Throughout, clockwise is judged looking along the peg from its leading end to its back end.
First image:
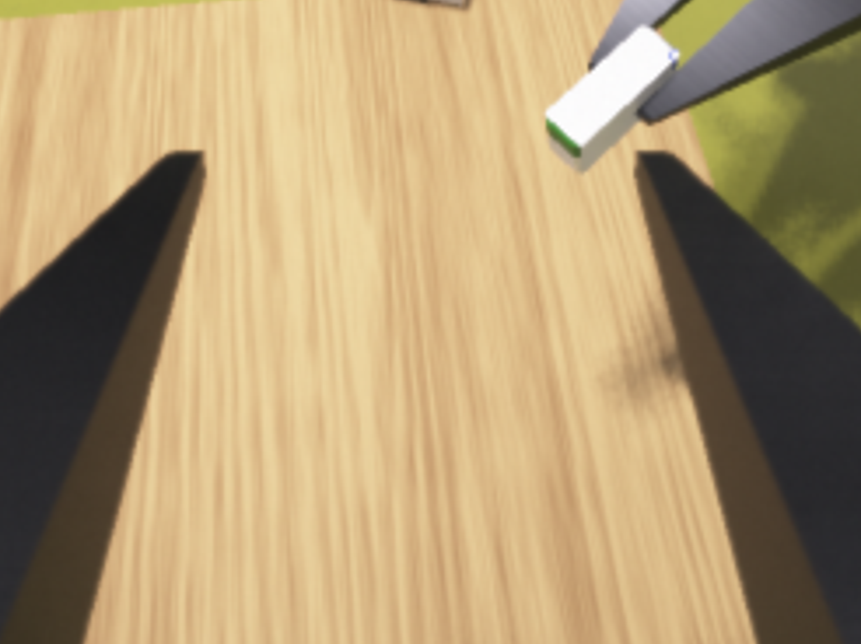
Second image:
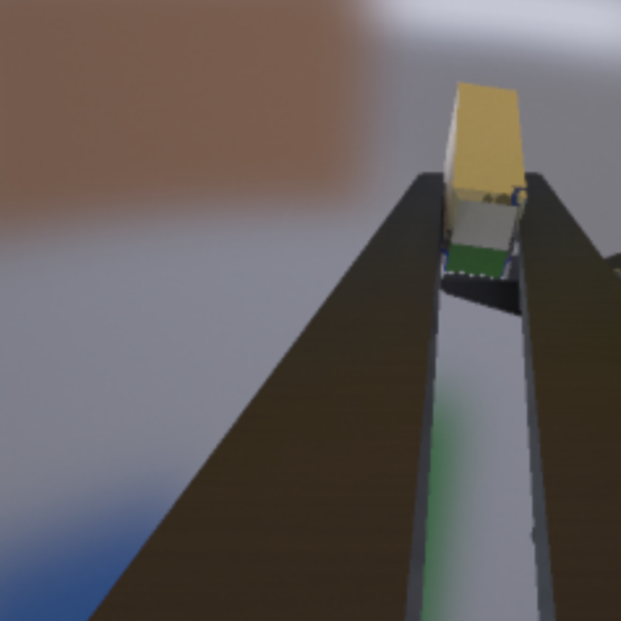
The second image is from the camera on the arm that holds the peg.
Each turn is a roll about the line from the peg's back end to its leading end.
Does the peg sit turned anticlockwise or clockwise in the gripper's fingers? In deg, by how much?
anticlockwise, 10°
